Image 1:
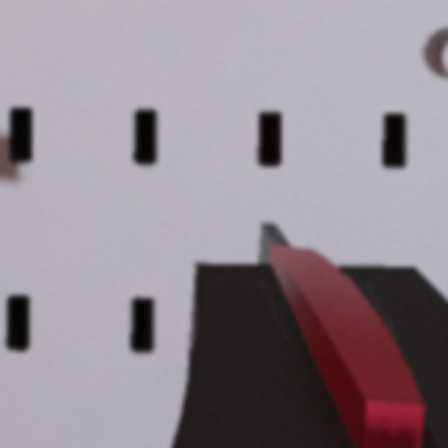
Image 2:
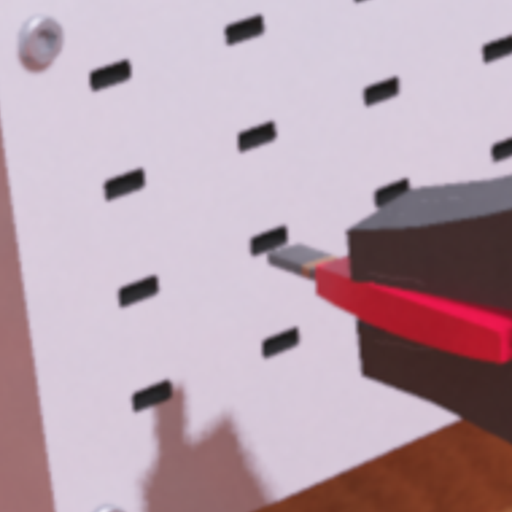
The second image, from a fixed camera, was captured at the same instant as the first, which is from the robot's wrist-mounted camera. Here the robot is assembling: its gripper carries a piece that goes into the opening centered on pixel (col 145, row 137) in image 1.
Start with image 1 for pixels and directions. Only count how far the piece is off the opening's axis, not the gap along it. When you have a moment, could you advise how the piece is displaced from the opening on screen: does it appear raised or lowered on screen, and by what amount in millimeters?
Lowered, 4 mm
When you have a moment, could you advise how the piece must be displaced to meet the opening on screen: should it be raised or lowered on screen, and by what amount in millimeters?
Raised, 4 mm
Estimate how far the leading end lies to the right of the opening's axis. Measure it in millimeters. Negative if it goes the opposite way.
7
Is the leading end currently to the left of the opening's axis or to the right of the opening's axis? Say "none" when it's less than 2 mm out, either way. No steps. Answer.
right
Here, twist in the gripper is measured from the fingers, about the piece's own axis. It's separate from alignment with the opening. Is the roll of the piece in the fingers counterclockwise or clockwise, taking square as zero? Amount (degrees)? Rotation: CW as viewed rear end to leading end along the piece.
4 degrees clockwise
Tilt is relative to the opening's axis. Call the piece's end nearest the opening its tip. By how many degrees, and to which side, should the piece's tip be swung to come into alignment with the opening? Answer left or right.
2 degrees, left
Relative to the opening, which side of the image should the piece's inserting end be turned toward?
Left
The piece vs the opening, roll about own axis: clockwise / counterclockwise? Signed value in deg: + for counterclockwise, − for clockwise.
-4
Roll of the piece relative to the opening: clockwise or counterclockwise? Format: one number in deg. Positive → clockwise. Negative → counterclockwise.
4
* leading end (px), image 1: [266, 249]
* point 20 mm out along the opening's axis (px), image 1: [183, 200]
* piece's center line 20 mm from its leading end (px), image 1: [328, 352]
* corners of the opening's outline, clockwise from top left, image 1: [135, 110], [156, 110], [155, 163], [134, 163]
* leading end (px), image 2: [283, 253]
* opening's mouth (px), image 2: [138, 291]
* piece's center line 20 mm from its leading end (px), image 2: [421, 303]
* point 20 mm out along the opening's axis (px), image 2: [266, 332]
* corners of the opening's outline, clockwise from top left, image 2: [118, 289], [156, 275], [158, 292], [120, 307]
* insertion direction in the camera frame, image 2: [-0.72, -0.20, 0.67]
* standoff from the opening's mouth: 19 mm
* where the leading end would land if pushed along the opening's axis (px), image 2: [161, 217]
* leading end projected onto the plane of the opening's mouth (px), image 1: [217, 181]
